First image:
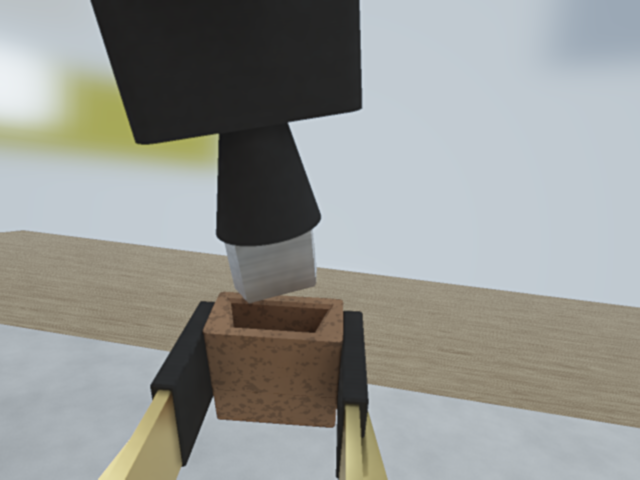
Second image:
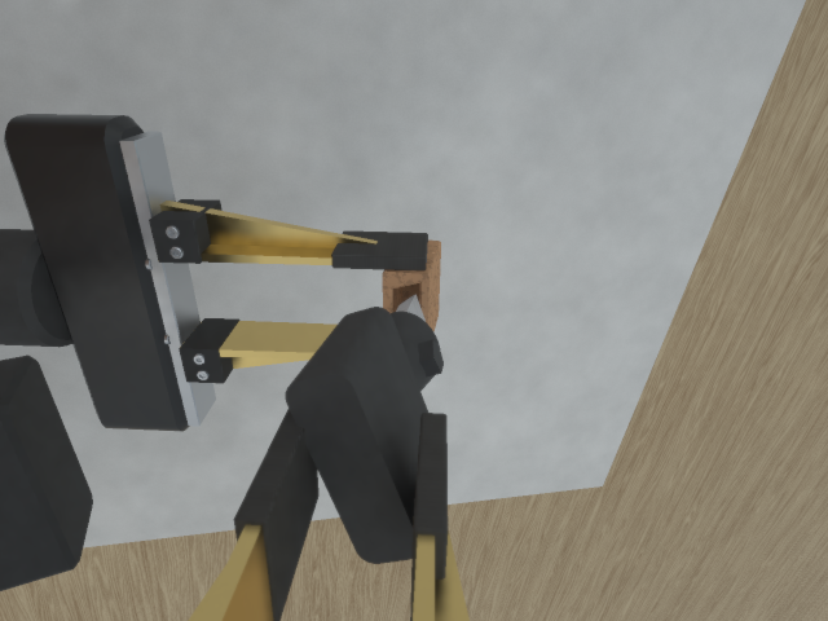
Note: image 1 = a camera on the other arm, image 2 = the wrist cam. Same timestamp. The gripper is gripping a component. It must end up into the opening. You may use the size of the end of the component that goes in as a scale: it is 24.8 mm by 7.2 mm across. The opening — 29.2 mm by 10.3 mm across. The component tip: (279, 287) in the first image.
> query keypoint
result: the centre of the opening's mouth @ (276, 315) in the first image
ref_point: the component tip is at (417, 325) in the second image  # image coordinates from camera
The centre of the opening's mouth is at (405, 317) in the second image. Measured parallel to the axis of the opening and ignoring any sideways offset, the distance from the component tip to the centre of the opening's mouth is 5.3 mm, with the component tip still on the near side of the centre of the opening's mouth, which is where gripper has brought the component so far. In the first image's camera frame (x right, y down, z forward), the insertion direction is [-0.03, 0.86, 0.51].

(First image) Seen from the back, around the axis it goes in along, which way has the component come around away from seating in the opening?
Counterclockwise
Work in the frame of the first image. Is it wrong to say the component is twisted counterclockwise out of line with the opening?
No
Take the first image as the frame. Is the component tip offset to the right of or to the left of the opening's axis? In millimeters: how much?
1.0 mm right
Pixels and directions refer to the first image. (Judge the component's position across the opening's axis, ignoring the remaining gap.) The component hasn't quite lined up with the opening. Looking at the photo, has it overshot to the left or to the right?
It has overshot to the right.
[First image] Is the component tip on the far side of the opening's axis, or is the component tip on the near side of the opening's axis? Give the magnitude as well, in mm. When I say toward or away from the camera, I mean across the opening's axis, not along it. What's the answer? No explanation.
5.6 mm to the far side
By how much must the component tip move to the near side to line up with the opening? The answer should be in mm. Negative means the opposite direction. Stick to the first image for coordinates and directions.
5.6
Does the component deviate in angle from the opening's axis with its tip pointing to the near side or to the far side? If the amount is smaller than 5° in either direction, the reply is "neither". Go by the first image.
neither
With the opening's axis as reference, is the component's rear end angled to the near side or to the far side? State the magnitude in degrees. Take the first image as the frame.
1° to the far side
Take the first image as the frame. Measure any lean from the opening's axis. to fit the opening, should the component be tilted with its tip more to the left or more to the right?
left
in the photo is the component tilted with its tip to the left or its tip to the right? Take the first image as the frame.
right
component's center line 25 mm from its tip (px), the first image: (267, 210)
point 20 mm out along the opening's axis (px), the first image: (275, 255)
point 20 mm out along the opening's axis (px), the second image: (395, 343)
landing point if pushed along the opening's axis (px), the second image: (420, 318)
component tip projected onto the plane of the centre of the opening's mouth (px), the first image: (280, 302)
